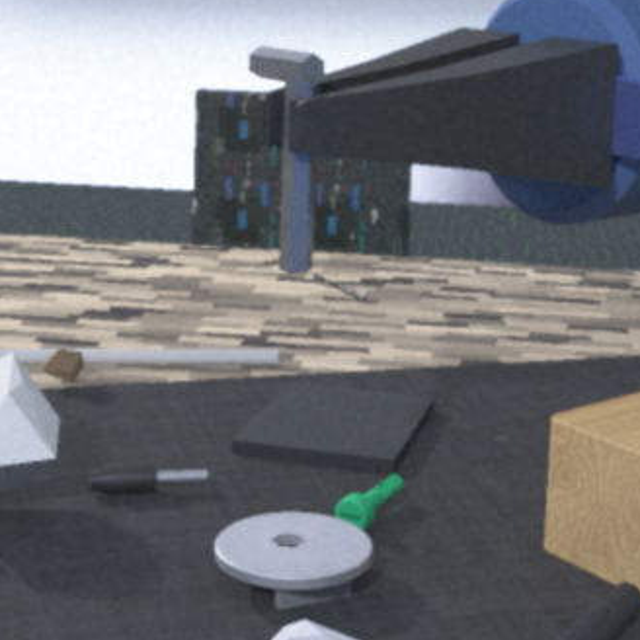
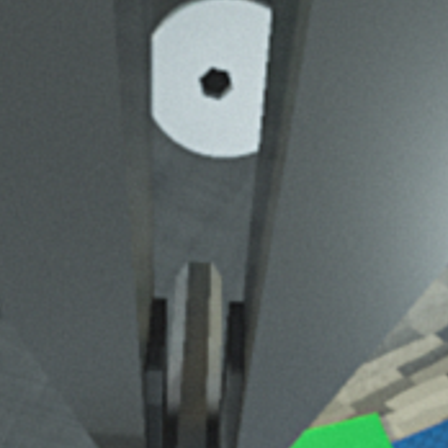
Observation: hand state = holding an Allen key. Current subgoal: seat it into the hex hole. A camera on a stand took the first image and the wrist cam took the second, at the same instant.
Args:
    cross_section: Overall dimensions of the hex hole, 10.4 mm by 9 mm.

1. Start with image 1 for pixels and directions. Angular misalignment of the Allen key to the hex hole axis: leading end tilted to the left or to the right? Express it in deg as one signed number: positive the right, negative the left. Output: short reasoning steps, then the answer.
Leading end at [295, 270]
50 mm back along its center line: [301, 95]
If it were straight, that would be at [300, 95]
The difference has a component of 1.3 px to the right
At about 3.59 px/mm, that's 1.3 / 3.59 = 0.4 mm
Its tail end leans asin(0.4 / 50) = 0° that way
Final answer: 0

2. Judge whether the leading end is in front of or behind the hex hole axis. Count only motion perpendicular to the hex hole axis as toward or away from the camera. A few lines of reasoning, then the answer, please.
Image 1: leading end at [295, 270], hex hole at [288, 540]
Image 2: leading end at [199, 275], hex hole at [215, 83]
Let g be the gap along the axis, d the offset away from image 1's camera, and s the offset to the right in image 1
s ≈ -0.2 mm
In image 1 it looks 74.1 mm out along the axis: 0.91 g + 0.41 d = 74.1
In image 2 it looks -2.1 mm across the axis (right is positive): -0.78 d + 0.63 s = -2.1
Solving: g = 80.3 mm, d = 2.5 mm
Final answer: Behind

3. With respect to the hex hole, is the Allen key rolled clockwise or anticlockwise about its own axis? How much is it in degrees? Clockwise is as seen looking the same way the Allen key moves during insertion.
Anticlockwise, 13°
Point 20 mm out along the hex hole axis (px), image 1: [290, 474]
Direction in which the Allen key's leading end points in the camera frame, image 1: [-0.04, 0.99, 0.15]
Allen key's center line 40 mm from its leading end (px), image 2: [192, 428]
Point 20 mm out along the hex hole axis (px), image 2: [214, 123]
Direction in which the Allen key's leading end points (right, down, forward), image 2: [0.03, -0.78, 0.62]
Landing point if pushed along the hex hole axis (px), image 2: [208, 78]
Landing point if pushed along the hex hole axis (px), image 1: [288, 536]
